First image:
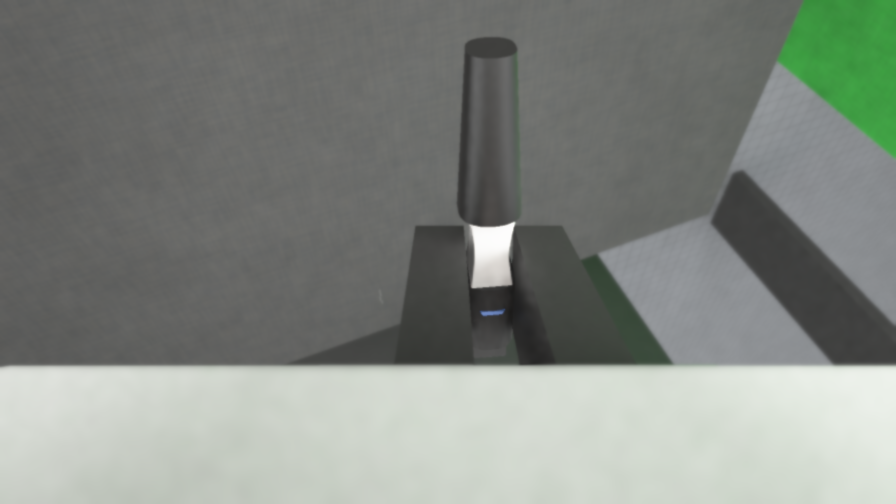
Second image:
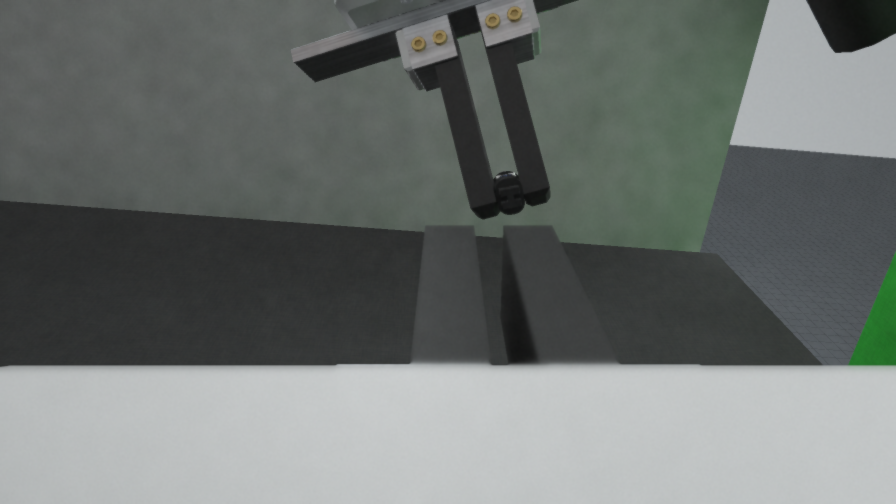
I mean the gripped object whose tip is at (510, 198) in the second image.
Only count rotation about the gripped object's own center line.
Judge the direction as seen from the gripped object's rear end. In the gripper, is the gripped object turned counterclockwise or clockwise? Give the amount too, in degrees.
5° counterclockwise
